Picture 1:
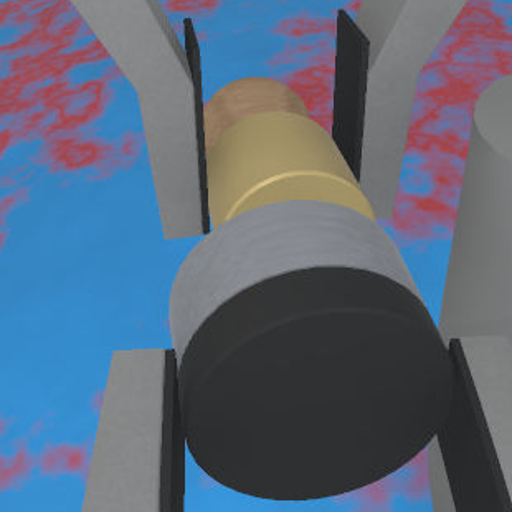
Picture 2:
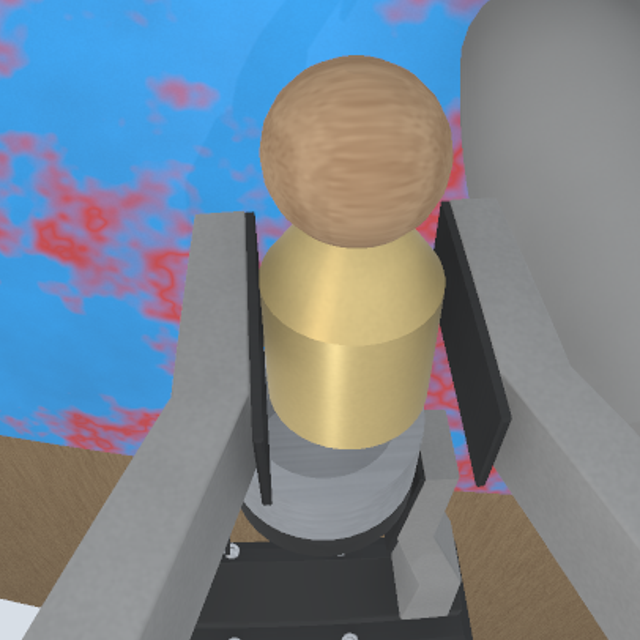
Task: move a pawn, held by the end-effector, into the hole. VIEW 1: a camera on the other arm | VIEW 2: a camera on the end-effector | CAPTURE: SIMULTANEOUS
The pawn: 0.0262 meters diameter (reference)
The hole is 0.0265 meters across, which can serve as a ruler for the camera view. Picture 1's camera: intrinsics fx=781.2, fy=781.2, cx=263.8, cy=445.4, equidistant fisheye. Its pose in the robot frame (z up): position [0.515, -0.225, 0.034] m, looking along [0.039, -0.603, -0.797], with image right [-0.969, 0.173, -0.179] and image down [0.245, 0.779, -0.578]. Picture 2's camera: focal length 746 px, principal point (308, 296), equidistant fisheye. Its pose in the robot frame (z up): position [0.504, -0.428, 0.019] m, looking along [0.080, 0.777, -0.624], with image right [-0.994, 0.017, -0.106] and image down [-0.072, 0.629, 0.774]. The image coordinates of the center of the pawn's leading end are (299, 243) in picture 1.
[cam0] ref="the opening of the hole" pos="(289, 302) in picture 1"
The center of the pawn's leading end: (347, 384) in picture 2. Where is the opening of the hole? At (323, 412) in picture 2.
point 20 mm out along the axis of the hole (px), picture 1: (267, 230)
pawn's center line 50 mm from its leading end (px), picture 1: (252, 124)
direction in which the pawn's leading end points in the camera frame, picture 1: [0.16, 0.72, -0.68]
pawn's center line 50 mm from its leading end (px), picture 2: (357, 122)
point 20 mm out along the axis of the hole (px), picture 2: (323, 344)
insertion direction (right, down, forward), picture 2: [0.01, 0.66, 0.75]
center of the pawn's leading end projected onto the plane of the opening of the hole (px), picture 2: (345, 422)
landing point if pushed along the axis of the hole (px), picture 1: (314, 288)
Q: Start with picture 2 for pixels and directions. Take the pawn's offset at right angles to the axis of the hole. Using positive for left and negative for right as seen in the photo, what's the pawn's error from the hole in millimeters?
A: -4.1 mm
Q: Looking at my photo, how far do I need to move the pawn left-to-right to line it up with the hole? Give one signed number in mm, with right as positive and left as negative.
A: -4.1 mm
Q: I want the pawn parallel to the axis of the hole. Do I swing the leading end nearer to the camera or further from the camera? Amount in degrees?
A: further, 3 degrees
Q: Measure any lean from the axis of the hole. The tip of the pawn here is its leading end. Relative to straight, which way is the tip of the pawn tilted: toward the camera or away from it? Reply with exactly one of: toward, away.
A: toward
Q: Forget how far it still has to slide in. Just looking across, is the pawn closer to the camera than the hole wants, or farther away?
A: closer
